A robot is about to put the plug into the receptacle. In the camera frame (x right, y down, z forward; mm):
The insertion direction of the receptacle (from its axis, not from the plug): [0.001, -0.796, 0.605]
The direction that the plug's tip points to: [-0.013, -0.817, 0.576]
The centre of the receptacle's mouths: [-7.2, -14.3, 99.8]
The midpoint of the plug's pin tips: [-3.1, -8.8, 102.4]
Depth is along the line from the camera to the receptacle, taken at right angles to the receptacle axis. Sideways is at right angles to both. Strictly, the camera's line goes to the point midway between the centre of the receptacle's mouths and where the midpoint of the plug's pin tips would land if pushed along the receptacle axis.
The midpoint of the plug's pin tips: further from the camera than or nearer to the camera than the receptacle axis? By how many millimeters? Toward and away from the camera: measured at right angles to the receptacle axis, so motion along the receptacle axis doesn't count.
further, 5.1 mm
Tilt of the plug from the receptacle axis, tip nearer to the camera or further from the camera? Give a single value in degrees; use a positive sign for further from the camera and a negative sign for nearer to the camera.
-2
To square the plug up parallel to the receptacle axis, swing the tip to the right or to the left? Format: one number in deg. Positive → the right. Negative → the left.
1
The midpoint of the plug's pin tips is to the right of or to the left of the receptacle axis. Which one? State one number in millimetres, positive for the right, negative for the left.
4.5
